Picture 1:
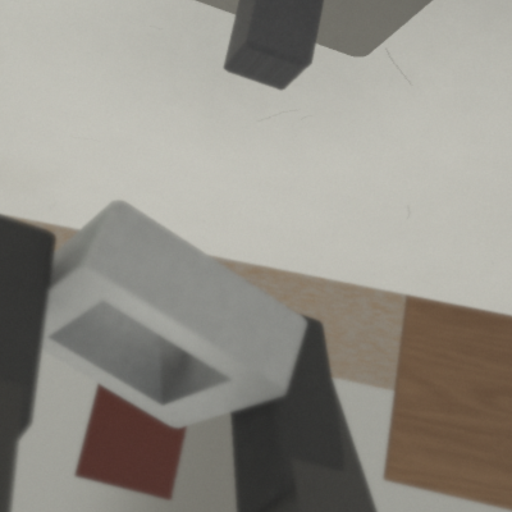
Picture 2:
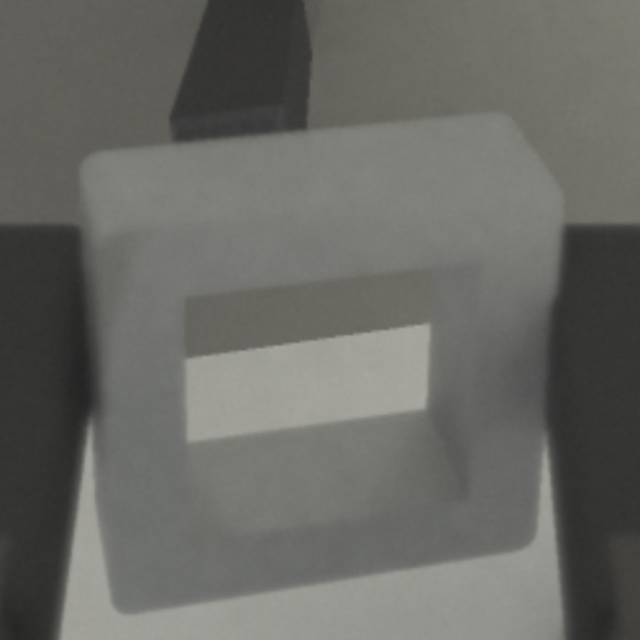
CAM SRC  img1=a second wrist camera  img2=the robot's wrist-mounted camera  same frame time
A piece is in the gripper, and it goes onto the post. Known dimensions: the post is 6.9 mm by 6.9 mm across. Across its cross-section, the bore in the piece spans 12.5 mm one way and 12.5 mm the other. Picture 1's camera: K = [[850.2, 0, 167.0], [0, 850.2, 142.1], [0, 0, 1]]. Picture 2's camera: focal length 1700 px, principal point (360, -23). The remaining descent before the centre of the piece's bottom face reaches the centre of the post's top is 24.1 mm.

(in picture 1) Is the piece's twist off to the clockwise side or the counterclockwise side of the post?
clockwise
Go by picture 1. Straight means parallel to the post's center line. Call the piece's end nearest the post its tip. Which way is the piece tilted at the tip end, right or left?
Right
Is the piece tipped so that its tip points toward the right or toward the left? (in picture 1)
Its tip points toward the right.
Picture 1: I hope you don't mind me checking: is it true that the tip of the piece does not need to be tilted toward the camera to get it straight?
No
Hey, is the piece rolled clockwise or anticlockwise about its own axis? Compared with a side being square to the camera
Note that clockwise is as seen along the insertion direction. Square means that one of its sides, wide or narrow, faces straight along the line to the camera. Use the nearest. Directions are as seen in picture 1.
Clockwise
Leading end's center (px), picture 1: (163, 292)
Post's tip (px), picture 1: (265, 70)
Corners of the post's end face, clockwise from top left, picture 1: (248, 48), (304, 67), (281, 90), (228, 72)
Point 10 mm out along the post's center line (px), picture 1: (246, 161)
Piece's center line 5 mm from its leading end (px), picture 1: (142, 340)
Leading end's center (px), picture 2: (300, 315)
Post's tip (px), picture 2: (234, 169)
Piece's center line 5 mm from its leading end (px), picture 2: (325, 381)
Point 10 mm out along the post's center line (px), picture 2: (222, 231)
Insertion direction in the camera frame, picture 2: [-0.01, -0.23, 0.97]
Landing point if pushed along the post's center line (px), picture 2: (310, 144)
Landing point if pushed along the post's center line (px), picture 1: (218, 58)
